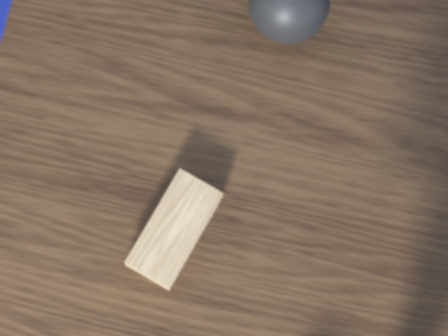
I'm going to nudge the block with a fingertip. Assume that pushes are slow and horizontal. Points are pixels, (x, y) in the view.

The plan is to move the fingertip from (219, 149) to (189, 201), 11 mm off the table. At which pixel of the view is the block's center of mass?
(174, 229)

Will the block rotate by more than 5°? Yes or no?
No
